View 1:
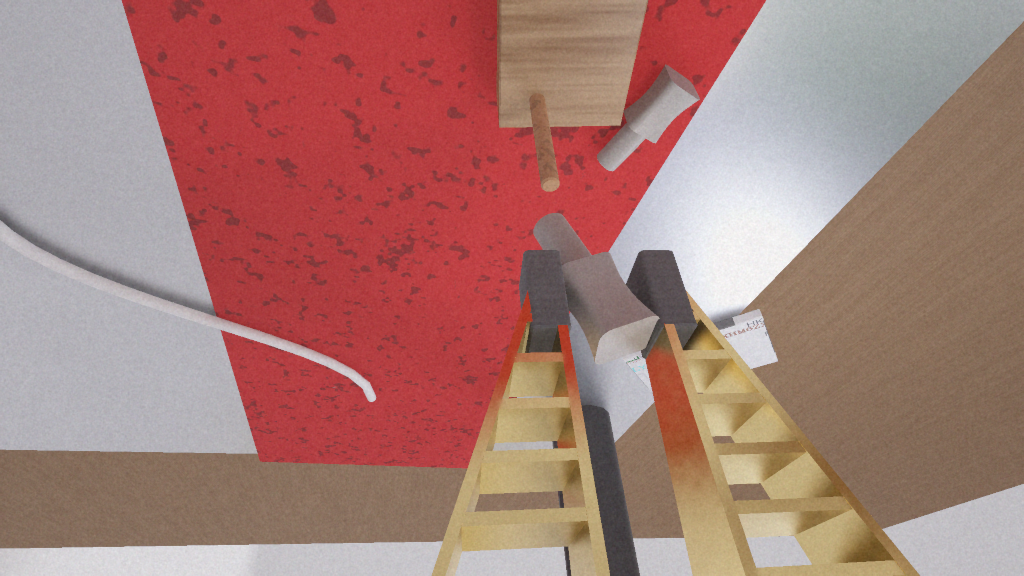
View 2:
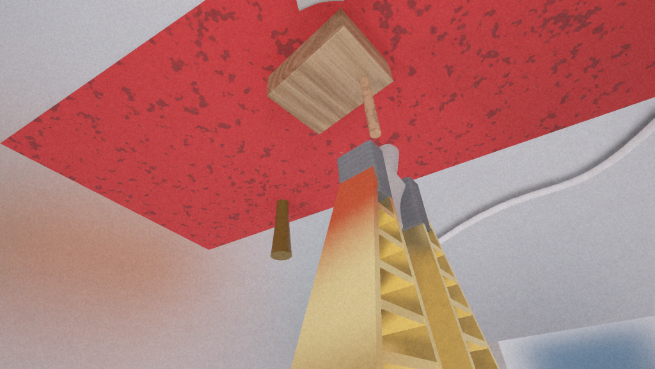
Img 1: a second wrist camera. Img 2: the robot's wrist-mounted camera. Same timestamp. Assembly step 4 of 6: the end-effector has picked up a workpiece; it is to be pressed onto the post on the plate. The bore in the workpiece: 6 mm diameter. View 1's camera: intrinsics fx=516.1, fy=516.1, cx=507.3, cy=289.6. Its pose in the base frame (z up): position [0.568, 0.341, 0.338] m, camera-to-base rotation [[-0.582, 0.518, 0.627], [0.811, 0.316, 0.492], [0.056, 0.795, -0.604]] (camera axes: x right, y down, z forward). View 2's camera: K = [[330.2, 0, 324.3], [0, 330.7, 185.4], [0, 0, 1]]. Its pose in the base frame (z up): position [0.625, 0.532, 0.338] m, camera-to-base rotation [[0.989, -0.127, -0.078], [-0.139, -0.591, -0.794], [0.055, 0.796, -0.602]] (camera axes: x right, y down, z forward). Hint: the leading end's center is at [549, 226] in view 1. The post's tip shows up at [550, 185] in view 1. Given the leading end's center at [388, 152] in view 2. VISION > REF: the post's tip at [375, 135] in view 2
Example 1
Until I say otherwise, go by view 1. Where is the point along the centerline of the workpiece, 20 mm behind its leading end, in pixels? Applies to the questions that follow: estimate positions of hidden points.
[581, 274]
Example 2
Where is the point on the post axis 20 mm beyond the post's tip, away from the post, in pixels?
[558, 235]
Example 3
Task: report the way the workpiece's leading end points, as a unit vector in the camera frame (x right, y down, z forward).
[-0.37, -0.69, 0.62]
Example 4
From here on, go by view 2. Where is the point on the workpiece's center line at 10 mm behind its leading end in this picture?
[386, 166]
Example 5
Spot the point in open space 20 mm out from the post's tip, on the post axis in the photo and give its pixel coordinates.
[382, 166]
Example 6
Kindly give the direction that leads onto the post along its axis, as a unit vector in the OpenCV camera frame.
[-0.06, -0.80, 0.60]
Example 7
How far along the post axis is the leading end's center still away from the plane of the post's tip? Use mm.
13.0 mm
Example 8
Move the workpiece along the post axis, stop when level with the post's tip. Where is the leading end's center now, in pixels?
[383, 132]
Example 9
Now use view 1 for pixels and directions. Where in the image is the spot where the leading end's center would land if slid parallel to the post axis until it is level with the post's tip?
[544, 195]
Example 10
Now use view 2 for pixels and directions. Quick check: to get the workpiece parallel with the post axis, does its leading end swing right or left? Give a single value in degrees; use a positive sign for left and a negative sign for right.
12
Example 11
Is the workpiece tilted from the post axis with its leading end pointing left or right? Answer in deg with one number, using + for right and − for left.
12
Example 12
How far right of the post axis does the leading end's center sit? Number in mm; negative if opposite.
3.8
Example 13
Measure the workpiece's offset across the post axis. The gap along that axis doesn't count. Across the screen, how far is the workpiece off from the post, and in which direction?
3.8 mm to the right
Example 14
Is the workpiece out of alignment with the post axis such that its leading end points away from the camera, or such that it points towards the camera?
away
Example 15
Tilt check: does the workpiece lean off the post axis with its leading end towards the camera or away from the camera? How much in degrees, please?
15° away
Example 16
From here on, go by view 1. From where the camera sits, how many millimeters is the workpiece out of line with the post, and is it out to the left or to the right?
2.2 mm, to the left
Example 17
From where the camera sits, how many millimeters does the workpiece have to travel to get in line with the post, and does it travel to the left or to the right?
2.2 mm, to the right
